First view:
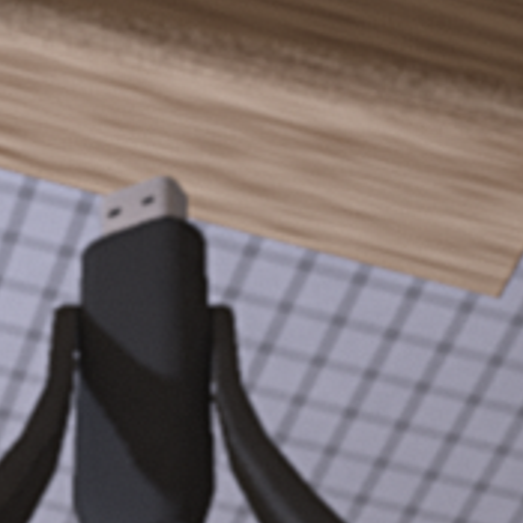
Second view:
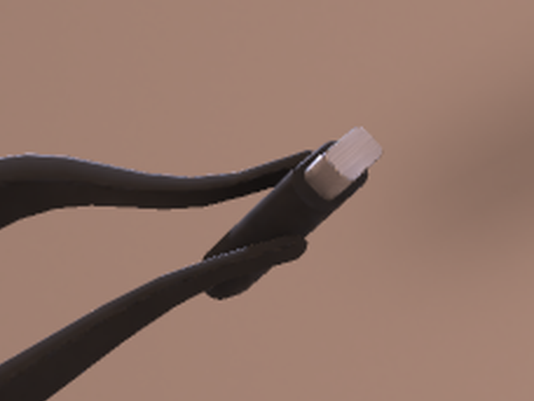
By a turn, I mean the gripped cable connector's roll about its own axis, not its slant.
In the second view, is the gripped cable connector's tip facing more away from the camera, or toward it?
toward

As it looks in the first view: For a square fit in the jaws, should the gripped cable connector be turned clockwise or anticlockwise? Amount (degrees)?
28° clockwise
